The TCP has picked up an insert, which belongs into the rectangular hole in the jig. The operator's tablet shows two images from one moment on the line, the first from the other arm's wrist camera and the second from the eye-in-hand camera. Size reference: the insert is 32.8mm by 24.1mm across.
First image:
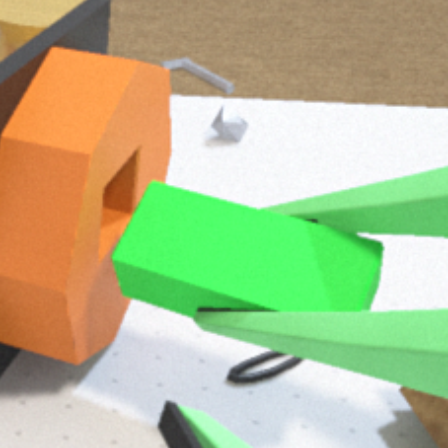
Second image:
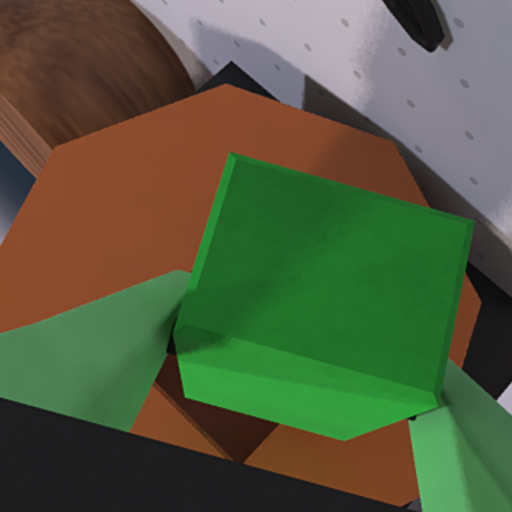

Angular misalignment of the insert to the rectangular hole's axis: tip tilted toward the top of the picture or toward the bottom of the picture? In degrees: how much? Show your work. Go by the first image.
Tip at [134, 237]
50 mm back along its center line: [280, 281]
If it were straight, that would be at [284, 273]
The difference has a component of 8.2 px toward the bottom of the picture
At about 3.16 px/mm, that's 8.2 / 3.16 = 2.6 mm
Its tail end leans asin(2.6 / 50) = 3° that way, so its tip points toward the top of the picture
Final answer: Up, 3°
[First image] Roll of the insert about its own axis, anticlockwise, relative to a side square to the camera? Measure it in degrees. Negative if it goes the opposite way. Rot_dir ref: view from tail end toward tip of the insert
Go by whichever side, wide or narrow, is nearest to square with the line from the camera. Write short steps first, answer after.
Across its tip, its midline runs from [115, 273] to [152, 202]
Square to the camera, that would run from [121, 280] to [147, 194]
So it's rolled about 29° clockwise
Final answer: -29
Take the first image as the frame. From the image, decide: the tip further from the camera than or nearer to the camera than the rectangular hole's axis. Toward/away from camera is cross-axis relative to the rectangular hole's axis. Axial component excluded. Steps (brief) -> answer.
The first image: tip at [134, 237], rectangular hole at [120, 202]
The second image: tip at [280, 361], rectangular hole at [225, 356]
Let g be the gap along the axis, d the offset away from the first image's camera, and s the offset downward in the first image
s ≈ 10.5 mm
In the first image it looks 7.3 mm out along the axis: 0.97 g + 0.26 d = 7.3
In the second image it looks -3.6 mm out along the axis: 0.22 g + 0.97 d + 0.03 s = -3.6
Solving: g = 9.2 mm, d = -6.1 mm
Final answer: Nearer
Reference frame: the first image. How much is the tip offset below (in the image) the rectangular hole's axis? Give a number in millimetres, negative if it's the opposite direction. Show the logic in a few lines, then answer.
Tip at [134, 237], rectangular hole at [120, 202]
Gap along the axis ≈ 9.3 mm
Pushed straight in, it lands at [108, 231]
Its miss has a component of 30.3 px toward the bottom of the picture
Scale that way ≈ 2.9 px/mm
Offset = 30.3 / 2.9 = 10.4 mm
Final answer: 10.4
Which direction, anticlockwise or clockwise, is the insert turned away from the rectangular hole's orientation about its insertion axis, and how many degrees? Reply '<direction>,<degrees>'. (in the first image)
anticlockwise,29
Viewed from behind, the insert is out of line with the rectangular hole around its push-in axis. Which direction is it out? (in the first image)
Counterclockwise
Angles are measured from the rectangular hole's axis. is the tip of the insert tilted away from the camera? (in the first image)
yes
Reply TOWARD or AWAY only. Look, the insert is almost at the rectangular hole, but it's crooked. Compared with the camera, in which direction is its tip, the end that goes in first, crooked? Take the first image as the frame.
AWAY
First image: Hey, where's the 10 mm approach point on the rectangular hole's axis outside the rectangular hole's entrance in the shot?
[147, 209]
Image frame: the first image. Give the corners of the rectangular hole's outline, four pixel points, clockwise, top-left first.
[140, 146], [133, 214], [99, 261], [104, 189]
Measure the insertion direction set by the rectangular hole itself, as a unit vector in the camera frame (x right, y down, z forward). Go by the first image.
[-0.89, -0.22, 0.39]
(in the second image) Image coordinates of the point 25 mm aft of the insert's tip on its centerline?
[291, 341]
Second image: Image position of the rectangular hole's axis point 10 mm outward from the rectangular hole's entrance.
[222, 345]
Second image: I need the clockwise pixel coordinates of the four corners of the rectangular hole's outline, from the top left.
[119, 345], [211, 256], [330, 367], [239, 465]
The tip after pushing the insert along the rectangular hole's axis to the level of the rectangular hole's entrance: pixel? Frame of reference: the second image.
[279, 370]
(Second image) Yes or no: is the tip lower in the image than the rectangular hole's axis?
Yes
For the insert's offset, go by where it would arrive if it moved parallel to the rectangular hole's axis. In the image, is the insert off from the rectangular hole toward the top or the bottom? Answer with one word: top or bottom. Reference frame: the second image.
bottom
